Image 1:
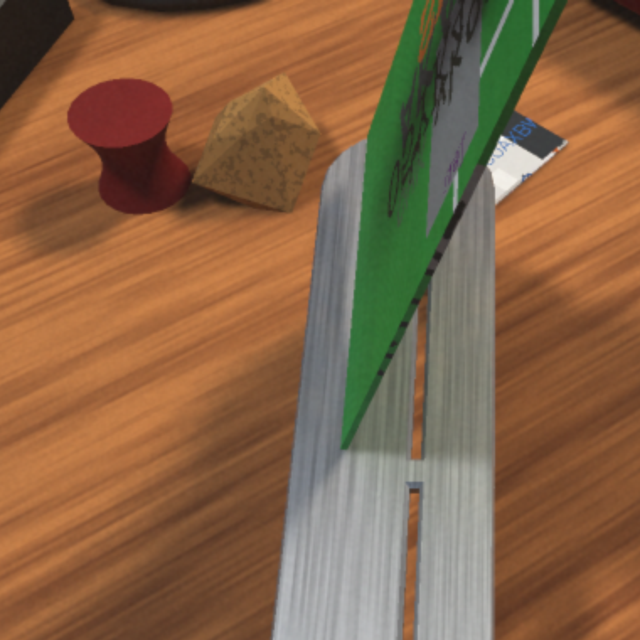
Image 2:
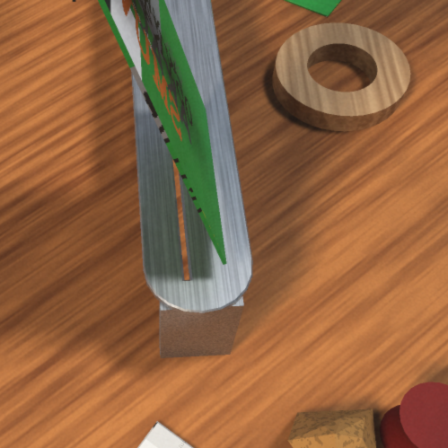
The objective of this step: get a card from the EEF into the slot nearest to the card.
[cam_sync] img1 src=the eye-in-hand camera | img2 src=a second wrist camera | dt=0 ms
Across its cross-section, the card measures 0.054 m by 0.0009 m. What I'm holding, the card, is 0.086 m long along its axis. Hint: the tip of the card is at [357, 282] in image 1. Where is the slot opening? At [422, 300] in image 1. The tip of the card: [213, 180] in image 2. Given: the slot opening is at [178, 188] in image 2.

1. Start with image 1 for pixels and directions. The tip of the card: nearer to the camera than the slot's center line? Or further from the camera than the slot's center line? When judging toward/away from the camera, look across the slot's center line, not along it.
Further

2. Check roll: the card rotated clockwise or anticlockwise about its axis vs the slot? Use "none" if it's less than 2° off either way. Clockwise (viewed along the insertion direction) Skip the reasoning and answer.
none

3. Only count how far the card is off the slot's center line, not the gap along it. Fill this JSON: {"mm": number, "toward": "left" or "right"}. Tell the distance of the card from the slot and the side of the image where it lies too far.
{"mm": 8.9, "toward": "left"}

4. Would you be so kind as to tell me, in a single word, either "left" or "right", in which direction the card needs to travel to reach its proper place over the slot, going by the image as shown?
right

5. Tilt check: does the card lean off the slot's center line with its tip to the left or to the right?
Left

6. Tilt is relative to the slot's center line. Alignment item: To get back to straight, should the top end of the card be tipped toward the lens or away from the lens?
The top end should be tipped 9° away from the lens.
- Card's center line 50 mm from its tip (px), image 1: [461, 18]
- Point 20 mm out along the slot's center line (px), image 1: [413, 197]
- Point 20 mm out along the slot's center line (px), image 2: [180, 137]
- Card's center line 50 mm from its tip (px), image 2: [146, 16]
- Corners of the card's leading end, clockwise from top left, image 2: [203, 114], [206, 113], [226, 259], [222, 260]
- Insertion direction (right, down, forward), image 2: [0.07, 0.48, 0.88]
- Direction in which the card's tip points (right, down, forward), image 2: [0.39, 0.53, 0.76]
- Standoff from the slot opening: 3.1 mm
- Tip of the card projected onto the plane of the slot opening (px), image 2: [212, 187]
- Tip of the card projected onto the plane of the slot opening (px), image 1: [359, 297]

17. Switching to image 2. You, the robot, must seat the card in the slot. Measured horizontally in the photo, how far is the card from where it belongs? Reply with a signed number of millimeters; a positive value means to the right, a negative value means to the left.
+9.0 mm

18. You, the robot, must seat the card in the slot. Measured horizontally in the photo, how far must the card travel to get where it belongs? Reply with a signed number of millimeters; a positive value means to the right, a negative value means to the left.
-9.0 mm
